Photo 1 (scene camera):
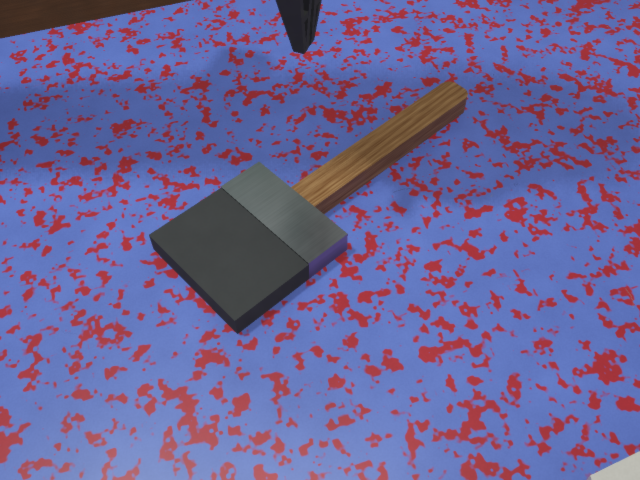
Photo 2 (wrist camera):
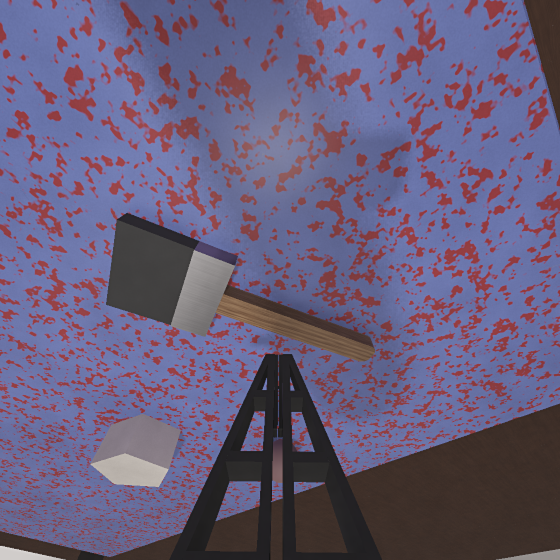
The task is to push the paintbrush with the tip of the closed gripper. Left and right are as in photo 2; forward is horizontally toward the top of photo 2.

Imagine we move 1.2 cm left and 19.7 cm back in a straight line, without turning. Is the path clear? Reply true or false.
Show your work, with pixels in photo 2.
Path of the gripper's tip: (278, 358) to (265, 513)
Height above the table: 7.2 cm to 7.2 cm
Nothing is in the way.
Answer: true
